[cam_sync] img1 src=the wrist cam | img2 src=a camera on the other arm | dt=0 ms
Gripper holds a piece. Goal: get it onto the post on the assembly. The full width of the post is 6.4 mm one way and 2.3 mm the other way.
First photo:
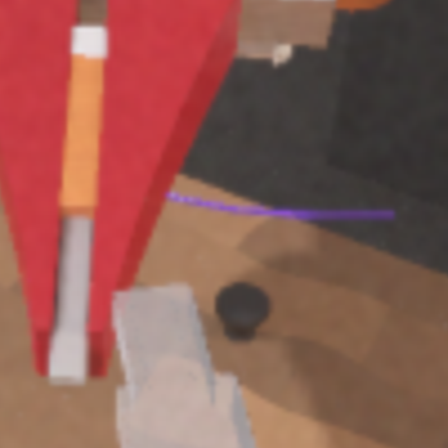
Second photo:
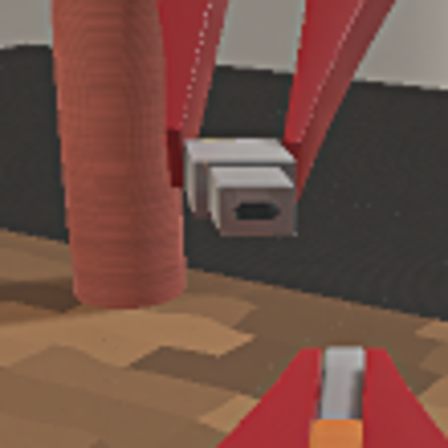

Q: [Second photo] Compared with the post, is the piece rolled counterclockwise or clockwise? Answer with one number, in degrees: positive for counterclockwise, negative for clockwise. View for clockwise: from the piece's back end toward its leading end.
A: 1

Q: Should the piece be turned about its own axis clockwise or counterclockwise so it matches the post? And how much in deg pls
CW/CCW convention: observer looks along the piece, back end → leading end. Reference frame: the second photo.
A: Clockwise, 1°

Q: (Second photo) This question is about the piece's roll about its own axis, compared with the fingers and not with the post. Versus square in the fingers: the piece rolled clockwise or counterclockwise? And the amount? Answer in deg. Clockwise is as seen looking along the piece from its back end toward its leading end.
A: Clockwise, 5°

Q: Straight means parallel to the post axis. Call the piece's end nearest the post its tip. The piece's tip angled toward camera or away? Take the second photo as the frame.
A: toward

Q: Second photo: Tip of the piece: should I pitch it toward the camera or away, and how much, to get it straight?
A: Away, 3°

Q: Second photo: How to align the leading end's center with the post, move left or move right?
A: Right

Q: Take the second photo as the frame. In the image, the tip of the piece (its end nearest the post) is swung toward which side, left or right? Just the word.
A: right

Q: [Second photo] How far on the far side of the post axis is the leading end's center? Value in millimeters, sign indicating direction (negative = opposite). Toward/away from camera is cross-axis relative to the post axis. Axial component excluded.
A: -19
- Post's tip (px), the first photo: (66, 381)
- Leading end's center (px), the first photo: (151, 303)
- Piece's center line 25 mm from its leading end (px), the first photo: (182, 430)
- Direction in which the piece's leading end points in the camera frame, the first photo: [-0.21, -0.82, 0.53]
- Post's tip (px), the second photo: (344, 354)
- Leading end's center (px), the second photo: (257, 210)
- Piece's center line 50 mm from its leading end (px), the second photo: (229, 163)
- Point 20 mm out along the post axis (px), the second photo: (347, 317)
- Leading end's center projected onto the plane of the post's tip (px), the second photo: (255, 214)
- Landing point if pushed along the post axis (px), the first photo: (151, 292)

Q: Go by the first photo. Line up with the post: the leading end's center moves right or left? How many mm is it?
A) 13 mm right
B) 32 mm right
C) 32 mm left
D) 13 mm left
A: D

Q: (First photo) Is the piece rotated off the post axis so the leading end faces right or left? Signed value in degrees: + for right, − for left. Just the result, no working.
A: -11

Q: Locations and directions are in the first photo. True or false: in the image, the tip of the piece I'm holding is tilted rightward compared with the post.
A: False
